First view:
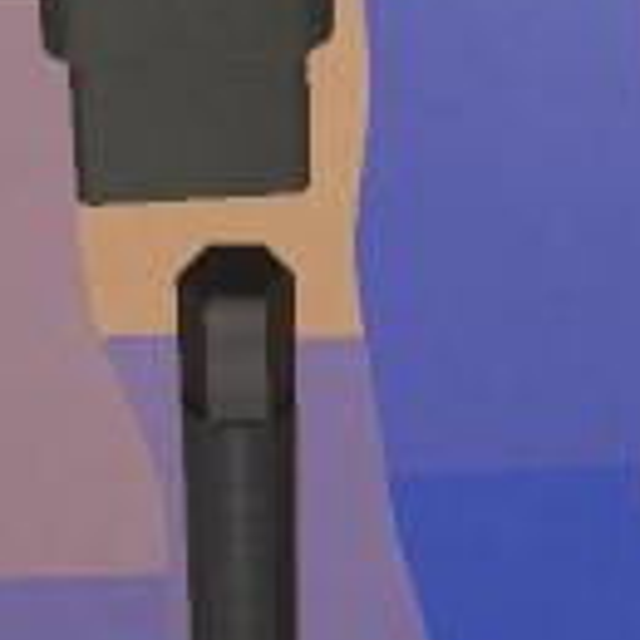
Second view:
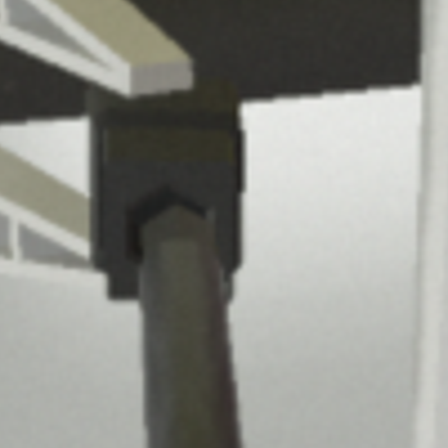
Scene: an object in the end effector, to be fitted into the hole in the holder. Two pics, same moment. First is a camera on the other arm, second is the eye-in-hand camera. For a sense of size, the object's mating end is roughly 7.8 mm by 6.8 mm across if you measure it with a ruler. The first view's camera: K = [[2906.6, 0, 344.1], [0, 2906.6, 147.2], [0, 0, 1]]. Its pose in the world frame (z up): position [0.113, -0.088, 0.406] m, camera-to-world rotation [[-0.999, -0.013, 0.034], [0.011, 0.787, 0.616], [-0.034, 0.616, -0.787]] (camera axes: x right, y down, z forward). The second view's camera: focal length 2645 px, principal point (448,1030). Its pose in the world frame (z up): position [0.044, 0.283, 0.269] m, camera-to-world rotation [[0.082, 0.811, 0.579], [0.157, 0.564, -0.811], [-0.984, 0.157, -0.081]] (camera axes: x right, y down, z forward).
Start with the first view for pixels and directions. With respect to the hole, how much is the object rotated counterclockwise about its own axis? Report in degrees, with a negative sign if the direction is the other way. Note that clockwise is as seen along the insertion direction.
4
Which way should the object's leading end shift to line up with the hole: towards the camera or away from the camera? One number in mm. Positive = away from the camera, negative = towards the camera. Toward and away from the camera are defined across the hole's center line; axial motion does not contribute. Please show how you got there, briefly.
The first view: tip at (235,270), hole at (188,139)
The second view: tip at (179,243), hole at (169,233)
Let g be the gap along the axis, d the offset away from the first view's camera, and s the offset to the right in the first view
s ≈ 2.8 mm
In the first view it looks 8.6 mm out along the axis: 0.82 g - 0.57 d + 0.01 s = 8.6
In the second view it looks 0.8 mm across the axis (right is positive): 1.0 d + 0.01 s = 0.8
Solving: g = 11.0 mm, d = 0.8 mm
=> -0.8
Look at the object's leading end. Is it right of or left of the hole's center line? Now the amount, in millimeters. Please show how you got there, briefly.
Tip at (235,270), hole at (188,139)
Gap along the axis ≈ 11.1 mm
Pushed straight in, it lands at (231,131)
Its miss has a component of 44.0 px right
Scale that way ≈ 15.94 px/mm
Offset = 44.0 / 15.94 = 2.8 mm
=> 2.8 mm right
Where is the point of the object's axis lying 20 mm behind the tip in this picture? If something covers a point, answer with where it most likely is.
(240,500)
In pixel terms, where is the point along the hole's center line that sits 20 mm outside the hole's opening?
(196,385)
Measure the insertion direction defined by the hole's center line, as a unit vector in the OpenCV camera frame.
[0.00, -0.82, -0.58]
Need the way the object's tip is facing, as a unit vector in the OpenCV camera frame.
[0.00, -0.82, -0.58]
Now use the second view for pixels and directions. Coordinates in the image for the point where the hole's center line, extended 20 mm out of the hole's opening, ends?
(174,306)
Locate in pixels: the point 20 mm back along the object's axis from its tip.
(184,320)
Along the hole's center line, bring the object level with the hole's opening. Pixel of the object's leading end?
(176,205)
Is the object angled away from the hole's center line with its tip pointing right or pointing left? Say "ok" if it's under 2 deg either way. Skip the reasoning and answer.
ok
